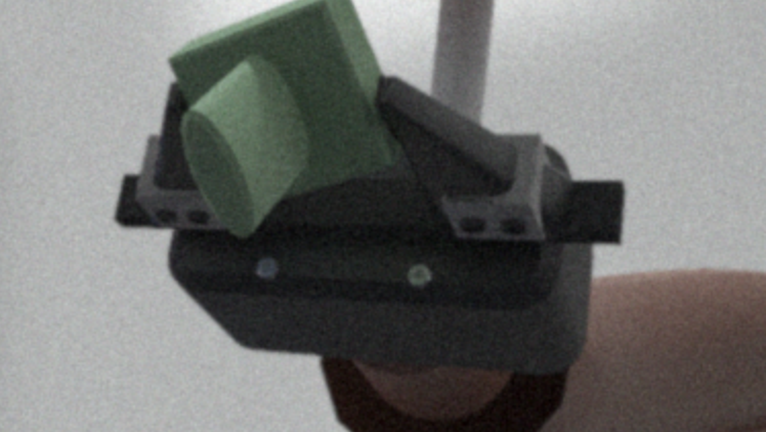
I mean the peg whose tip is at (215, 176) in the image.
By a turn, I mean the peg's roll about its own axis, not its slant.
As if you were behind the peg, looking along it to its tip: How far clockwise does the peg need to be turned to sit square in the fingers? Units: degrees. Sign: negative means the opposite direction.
-17
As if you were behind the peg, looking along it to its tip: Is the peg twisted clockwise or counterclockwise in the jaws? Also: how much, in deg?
Clockwise, 17 deg
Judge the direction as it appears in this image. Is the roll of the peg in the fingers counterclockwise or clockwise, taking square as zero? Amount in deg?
Counterclockwise, 17 deg
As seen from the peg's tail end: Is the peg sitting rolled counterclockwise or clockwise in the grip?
Clockwise
